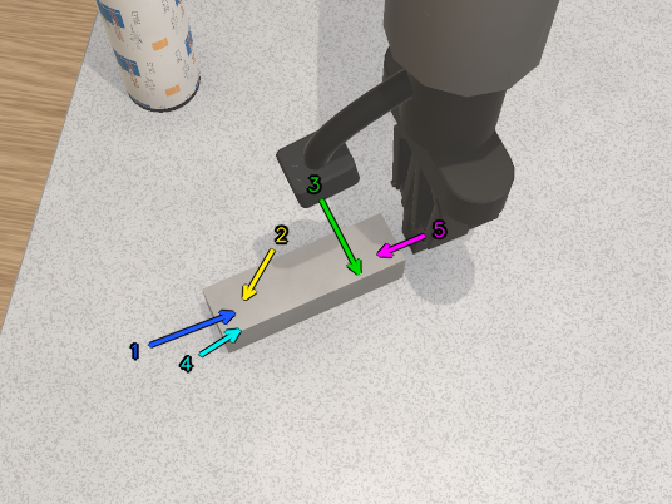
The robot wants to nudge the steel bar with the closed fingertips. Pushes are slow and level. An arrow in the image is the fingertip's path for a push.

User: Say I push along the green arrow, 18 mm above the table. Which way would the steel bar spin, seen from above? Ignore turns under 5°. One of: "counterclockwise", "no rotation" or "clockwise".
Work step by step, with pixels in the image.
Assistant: The push goes from (321, 200) to (358, 272).
In the image, it goes mostly down.
The center of mass is at (305, 283).
The push's line passes right of the center of mass.
Pushing down, right of the center of mass, turns it clockwise.
Answer: clockwise
